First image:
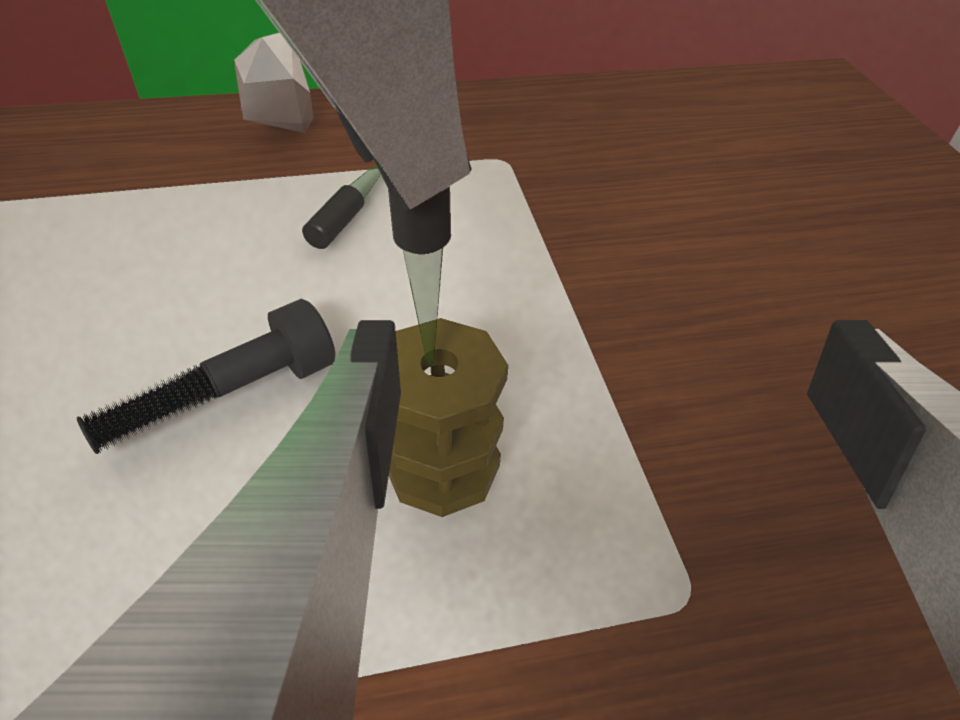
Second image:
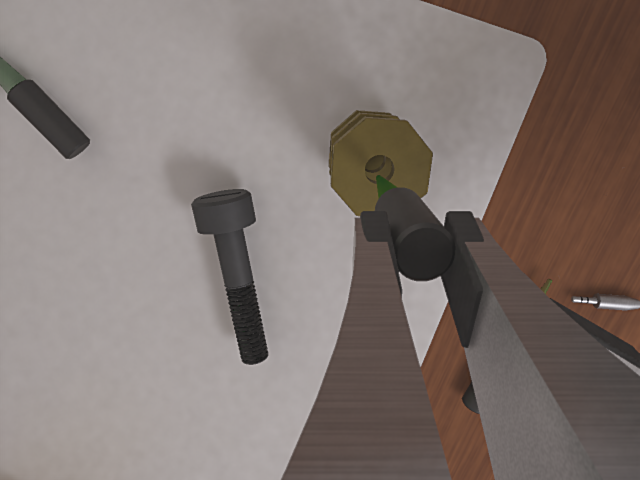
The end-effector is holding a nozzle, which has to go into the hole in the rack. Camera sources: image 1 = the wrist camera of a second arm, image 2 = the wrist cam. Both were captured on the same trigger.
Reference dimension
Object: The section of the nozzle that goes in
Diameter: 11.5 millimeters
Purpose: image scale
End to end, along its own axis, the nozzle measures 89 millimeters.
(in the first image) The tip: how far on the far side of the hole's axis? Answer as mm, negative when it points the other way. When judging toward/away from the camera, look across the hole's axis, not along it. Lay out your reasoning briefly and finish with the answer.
Tip at (430,362), hole at (439,362)
Gap along the axis ≈ 1.2 mm
Pushed straight in, it lands at (430,365)
Its miss has a component of 2.2 px toward the camera
Scale that way ≈ 2.3 px/mm
Offset = 2.2 / 2.3 = 1.0 mm
Answer: -1.0

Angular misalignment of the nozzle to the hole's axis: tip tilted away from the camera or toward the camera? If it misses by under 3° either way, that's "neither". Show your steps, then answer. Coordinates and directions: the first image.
If it were straight, the nozzle would be seen about 43° from end-on
It's seen about 41° from end-on
Its back end leans 43 - 41 = 2° toward the camera, so its tip points away from the camera
Answer: neither
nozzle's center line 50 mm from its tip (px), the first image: (422,237)
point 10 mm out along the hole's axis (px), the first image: (438,341)
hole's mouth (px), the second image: (379,169)
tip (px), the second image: (378,177)
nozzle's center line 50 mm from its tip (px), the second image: (398,210)
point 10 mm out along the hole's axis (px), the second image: (382,174)
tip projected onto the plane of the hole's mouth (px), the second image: (378,177)

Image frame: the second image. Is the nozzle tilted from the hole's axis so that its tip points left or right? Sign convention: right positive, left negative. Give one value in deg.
-1

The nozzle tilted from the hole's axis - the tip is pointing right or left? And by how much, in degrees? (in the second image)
left, 1°
